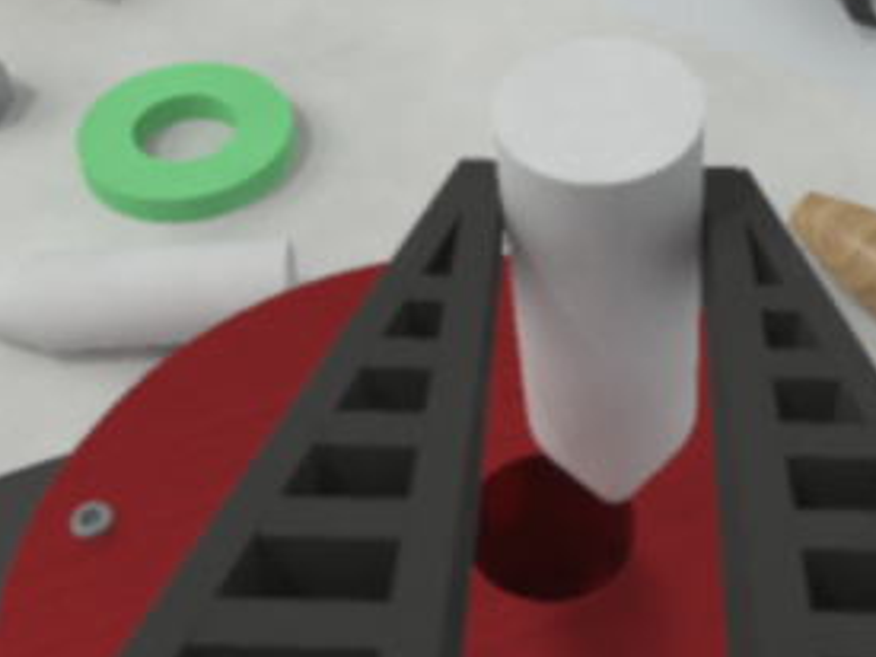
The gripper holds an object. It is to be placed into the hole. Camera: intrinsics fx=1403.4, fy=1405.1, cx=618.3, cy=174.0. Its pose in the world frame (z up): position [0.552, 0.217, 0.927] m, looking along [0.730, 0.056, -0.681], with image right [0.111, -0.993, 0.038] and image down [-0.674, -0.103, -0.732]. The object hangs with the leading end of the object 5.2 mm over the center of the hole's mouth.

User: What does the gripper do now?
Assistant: Swing the object's top 3.4° right and 3.6° away from the camera, pivoting on its lower end. Shift the object 8 mm left and 2 mm towards the camera. Then guide it straight in.
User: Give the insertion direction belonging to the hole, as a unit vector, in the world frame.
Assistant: [0.00, 0.00, -1.00]
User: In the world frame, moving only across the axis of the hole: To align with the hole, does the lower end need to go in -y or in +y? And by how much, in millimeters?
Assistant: 7 mm +y
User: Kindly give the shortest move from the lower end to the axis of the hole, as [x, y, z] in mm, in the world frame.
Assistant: [-3.1, 7.3, 0.0]
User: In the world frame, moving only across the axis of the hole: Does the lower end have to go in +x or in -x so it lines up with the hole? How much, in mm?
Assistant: 3 mm -x
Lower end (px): (615, 484)
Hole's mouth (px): (549, 524)
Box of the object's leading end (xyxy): [595, 467, 634, 501]
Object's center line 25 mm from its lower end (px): (609, 359)
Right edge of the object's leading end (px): (634, 484)
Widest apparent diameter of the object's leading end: 39 px
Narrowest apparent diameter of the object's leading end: 34 px
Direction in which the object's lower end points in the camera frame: [0.02, 0.69, 0.73]
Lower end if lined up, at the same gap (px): (550, 499)
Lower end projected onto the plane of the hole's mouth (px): (613, 509)
